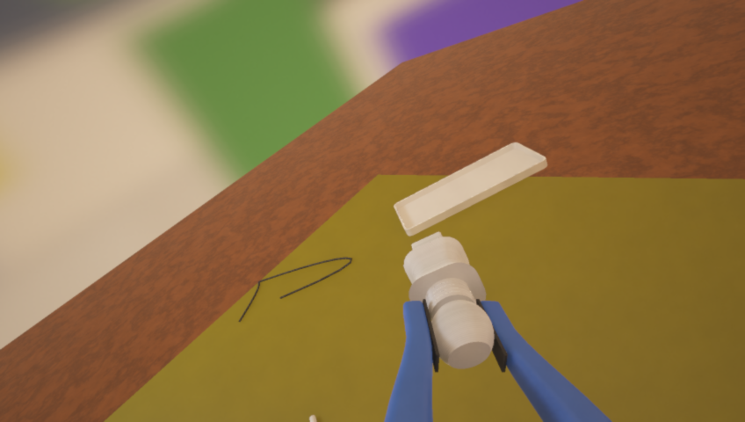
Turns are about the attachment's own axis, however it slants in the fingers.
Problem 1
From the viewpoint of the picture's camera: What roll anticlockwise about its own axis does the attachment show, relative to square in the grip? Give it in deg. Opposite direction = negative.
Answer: 27
